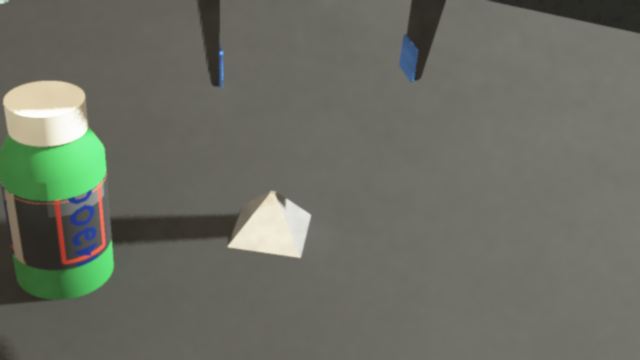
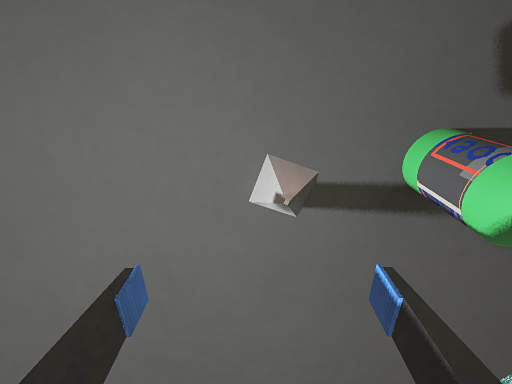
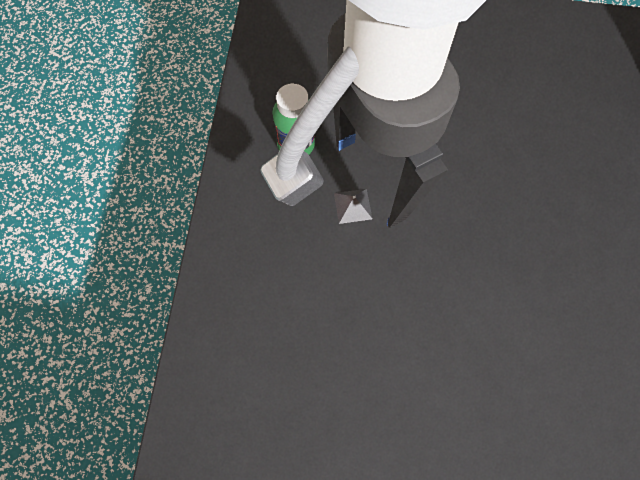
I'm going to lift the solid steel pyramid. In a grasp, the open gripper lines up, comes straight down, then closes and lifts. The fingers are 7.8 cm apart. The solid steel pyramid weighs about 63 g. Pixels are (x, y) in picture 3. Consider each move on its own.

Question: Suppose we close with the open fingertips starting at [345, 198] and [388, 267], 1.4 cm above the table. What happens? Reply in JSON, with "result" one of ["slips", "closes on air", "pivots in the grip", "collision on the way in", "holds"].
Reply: {"result": "collision on the way in"}

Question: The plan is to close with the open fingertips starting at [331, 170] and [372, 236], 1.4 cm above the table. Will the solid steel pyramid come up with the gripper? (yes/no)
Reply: no
